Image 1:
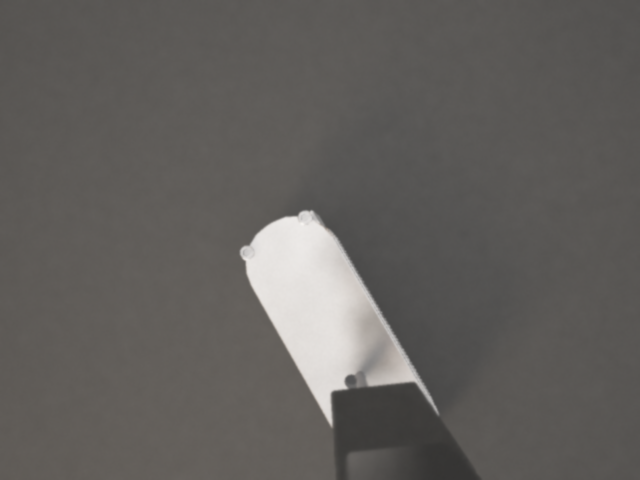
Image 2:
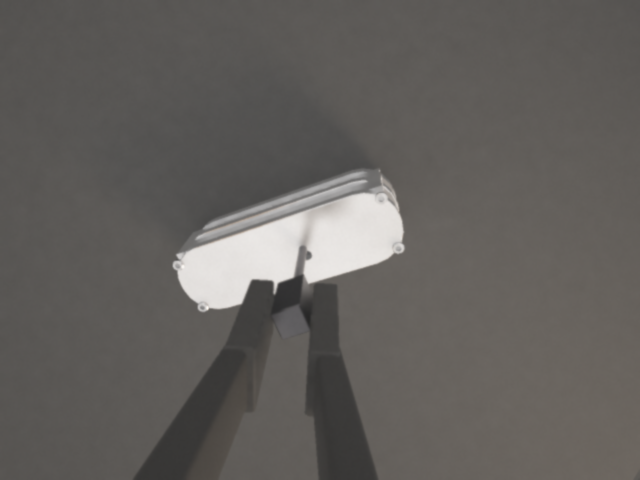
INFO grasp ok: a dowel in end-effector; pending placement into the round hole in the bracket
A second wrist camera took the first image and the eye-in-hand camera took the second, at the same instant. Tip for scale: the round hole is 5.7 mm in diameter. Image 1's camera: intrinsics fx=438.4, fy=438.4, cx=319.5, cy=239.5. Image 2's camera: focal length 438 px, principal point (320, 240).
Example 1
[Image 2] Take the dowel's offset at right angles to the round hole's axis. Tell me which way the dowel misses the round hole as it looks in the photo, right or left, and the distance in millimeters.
Left, 2 millimeters

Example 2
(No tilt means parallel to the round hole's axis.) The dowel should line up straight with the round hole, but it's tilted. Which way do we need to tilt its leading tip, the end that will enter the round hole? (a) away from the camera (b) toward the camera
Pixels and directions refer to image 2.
b

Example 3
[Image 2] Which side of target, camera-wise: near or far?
Near.

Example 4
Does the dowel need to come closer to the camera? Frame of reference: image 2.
No.

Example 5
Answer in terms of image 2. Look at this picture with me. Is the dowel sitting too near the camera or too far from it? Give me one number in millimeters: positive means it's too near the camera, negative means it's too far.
+3 mm
